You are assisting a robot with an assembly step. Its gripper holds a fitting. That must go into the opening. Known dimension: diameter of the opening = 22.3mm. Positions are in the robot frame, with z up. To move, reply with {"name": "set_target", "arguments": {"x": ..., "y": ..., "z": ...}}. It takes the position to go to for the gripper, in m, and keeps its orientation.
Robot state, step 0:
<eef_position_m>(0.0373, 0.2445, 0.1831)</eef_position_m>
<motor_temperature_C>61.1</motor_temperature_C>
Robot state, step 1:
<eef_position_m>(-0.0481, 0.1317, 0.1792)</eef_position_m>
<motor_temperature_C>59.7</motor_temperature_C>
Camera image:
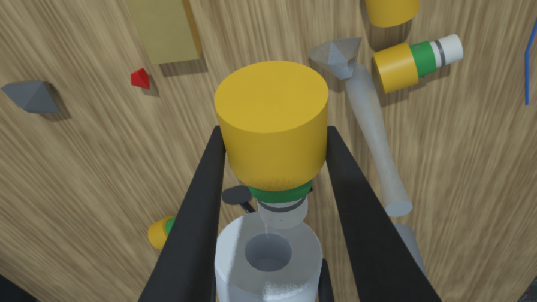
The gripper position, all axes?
(-0.0481, 0.1317, 0.1792)

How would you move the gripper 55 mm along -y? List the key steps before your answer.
Now at (-0.0481, 0.1317, 0.1792)
Move by (0.0000, -0.0550, 0.0000)
x: -0.0481 + 0.0000 = -0.0481
y: 0.1317 - 0.0550 = 0.0767
z: 0.1792 + 0.0000 = 0.1792
Answer: {"name": "set_target", "arguments": {"x": -0.0481, "y": 0.0767, "z": 0.1792}}

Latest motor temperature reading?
59.7 C

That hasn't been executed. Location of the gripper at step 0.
(0.0373, 0.2445, 0.1831)
